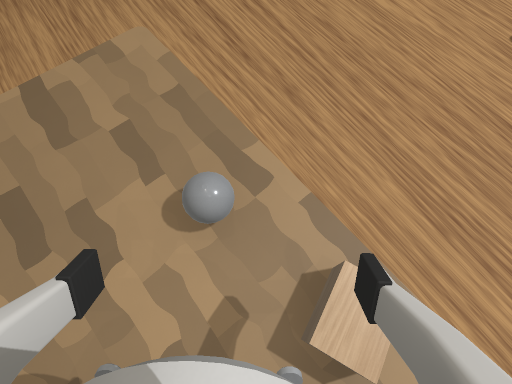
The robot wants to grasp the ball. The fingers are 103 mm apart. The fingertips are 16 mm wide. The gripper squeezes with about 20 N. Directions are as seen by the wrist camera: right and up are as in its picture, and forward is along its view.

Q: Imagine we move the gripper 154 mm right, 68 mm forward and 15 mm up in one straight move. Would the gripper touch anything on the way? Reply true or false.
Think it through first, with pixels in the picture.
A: Path of the gripper's tip: [229, 270] to [477, 218]
Height above the table: 72 mm to 16 mm
Nothing is in the way.
Answer: false
